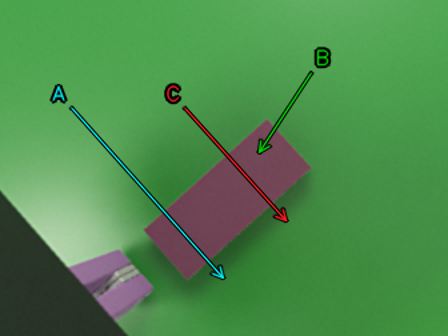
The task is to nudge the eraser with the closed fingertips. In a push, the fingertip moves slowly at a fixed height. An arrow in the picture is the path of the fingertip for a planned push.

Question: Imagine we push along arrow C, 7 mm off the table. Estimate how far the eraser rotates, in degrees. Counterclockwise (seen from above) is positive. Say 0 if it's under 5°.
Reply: -59
